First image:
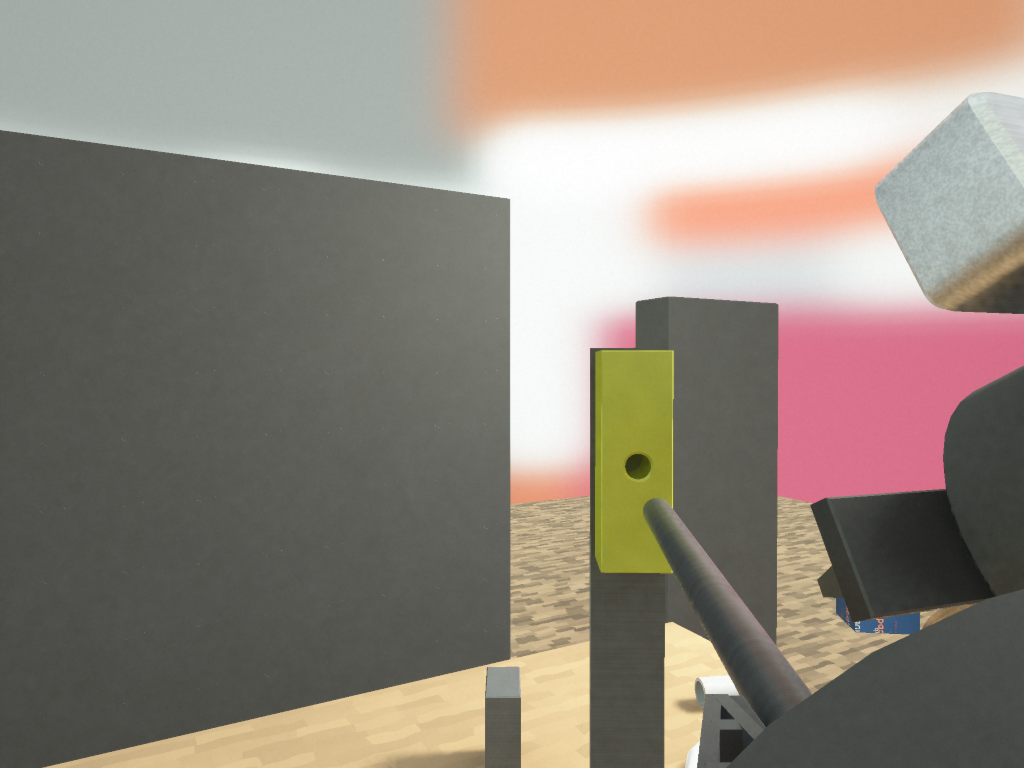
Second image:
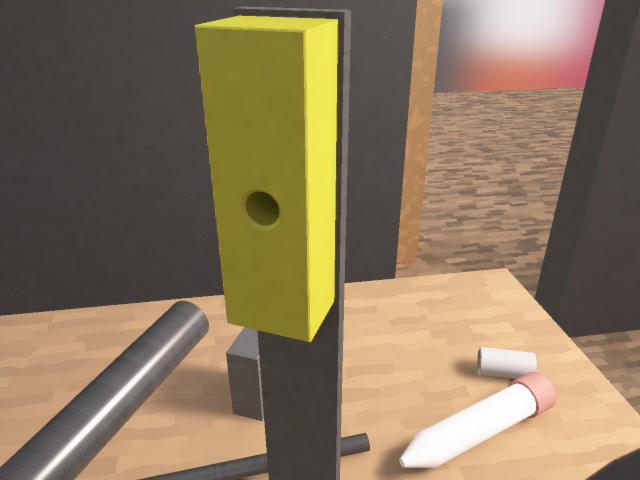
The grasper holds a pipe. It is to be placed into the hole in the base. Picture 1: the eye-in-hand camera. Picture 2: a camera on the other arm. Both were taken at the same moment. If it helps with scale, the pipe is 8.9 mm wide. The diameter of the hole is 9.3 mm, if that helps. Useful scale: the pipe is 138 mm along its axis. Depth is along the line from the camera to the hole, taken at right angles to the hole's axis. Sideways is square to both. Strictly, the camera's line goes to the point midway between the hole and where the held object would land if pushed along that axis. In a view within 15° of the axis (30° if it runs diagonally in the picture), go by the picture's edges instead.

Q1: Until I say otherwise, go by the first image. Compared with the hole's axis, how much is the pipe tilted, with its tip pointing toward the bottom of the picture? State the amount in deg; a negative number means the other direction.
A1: -1.2
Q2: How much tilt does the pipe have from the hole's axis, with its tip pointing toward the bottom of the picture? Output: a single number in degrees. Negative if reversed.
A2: -1.2
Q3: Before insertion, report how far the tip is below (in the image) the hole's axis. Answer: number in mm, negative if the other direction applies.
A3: 8.7
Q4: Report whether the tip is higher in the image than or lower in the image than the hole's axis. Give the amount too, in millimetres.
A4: 8.7 mm lower
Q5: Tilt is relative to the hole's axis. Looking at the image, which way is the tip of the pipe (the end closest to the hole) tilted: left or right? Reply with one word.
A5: right
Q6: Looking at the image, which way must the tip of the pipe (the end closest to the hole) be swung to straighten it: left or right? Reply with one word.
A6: left
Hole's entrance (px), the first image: (638, 466)
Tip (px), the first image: (657, 511)
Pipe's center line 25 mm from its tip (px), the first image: (671, 534)
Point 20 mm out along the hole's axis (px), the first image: (648, 476)
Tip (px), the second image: (190, 318)
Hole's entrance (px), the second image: (260, 210)
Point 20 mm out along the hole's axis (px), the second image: (221, 247)
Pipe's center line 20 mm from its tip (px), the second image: (123, 387)
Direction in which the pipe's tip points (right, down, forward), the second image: [0.37, -0.46, 0.80]
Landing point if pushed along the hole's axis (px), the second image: (262, 241)
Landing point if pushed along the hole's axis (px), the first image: (638, 490)
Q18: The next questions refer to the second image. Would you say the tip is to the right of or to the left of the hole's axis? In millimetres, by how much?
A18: 5.8 mm right
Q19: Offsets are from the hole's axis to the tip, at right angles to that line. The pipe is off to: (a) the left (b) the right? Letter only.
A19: b
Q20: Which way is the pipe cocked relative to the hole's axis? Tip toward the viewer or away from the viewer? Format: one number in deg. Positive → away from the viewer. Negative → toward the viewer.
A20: -2.5
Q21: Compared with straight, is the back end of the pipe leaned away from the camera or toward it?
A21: Away from the camera
